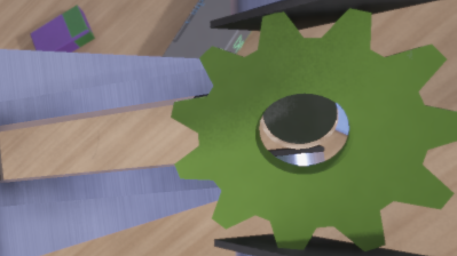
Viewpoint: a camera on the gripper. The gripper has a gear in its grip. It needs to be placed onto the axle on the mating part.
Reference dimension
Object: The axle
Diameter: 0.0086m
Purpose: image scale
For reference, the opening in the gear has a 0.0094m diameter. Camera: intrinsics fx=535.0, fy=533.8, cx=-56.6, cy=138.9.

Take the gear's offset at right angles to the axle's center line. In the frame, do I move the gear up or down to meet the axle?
up
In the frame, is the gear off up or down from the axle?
down
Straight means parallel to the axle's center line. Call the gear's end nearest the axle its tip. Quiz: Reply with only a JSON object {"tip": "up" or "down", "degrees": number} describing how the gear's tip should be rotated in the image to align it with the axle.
{"tip": "down", "degrees": 5.1}
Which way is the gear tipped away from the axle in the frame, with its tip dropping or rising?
rising
